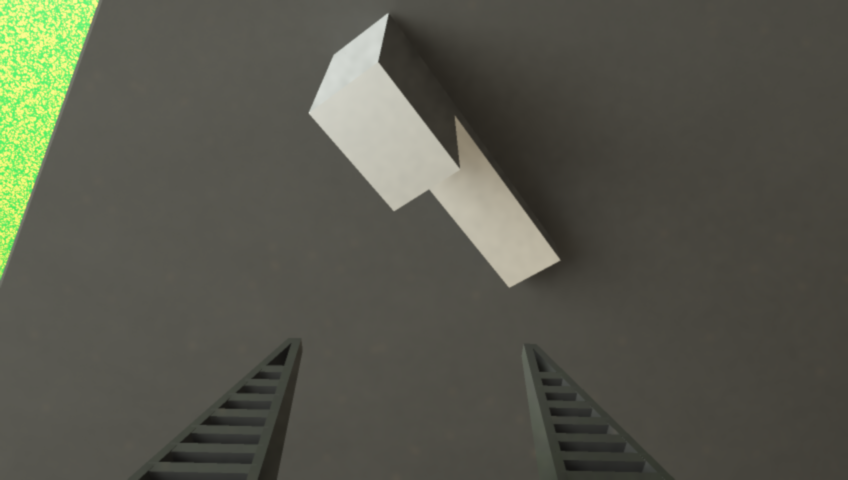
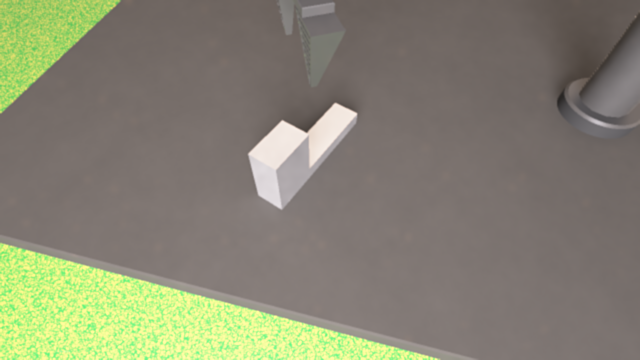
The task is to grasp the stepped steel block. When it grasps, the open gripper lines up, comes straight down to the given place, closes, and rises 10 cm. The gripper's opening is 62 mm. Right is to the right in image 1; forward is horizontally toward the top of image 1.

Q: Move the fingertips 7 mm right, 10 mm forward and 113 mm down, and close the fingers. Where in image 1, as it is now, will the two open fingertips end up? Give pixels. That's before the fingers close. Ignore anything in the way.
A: (360, 143) and (505, 147)

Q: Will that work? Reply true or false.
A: false

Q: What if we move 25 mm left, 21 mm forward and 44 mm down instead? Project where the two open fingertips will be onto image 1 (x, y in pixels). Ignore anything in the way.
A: (240, 199) and (433, 205)

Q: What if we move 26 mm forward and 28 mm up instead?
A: (268, 348) and (552, 354)

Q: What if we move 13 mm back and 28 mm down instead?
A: (320, 313) and (508, 318)

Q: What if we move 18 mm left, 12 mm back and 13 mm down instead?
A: (257, 343) and (456, 348)
